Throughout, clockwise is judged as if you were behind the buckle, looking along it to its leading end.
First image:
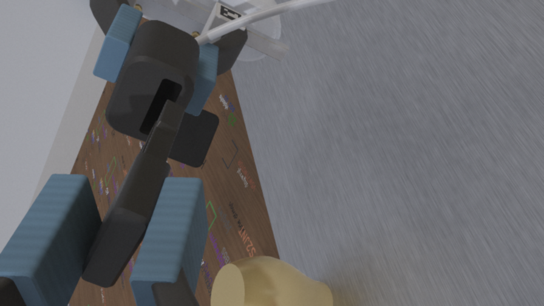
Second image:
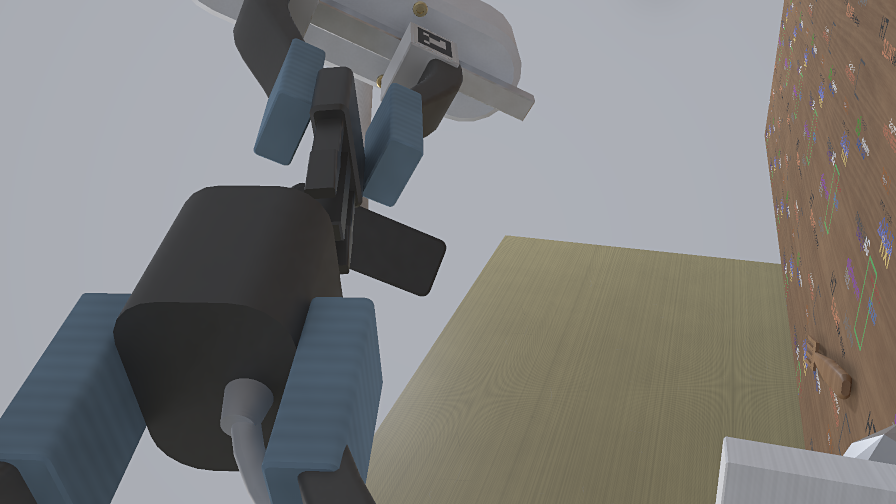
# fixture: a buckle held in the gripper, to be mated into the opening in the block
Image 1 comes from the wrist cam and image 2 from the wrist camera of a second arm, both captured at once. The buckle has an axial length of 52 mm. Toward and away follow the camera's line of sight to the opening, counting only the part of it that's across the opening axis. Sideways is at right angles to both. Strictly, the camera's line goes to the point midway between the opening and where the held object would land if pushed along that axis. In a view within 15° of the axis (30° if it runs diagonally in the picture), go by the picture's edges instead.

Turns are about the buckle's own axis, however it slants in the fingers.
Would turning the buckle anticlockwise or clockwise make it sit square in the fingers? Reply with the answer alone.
Anticlockwise

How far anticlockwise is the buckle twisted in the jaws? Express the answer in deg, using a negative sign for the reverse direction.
-30.8
